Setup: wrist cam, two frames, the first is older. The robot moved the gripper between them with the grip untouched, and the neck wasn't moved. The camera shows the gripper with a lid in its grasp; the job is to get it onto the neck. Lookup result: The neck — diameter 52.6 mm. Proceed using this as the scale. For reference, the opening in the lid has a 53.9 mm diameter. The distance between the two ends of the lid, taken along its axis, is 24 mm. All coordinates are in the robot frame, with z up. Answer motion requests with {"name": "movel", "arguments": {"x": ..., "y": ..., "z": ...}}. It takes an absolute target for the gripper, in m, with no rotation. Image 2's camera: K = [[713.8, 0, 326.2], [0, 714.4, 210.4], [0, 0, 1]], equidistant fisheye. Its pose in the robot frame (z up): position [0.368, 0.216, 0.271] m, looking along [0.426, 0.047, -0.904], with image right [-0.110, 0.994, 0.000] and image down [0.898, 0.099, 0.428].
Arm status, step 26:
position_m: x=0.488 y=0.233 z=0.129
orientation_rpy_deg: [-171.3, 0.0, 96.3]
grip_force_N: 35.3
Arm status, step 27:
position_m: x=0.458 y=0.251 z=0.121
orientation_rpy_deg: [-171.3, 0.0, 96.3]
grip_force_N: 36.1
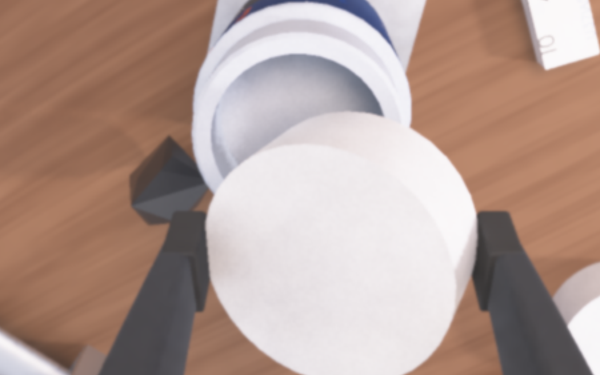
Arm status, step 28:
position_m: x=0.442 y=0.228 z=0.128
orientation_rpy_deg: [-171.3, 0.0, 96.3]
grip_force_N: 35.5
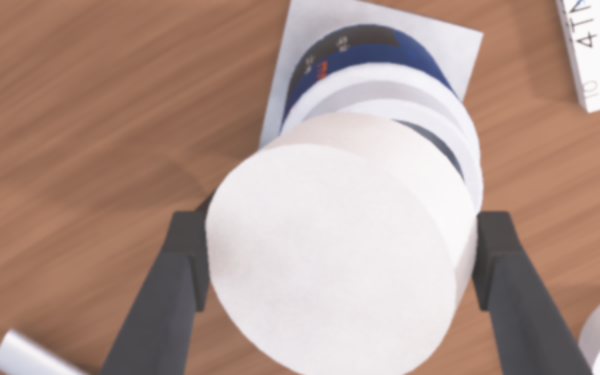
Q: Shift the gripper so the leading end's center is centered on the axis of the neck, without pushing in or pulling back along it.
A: {"name": "movel", "arguments": {"x": 0.442, "y": 0.235, "z": 0.128}}
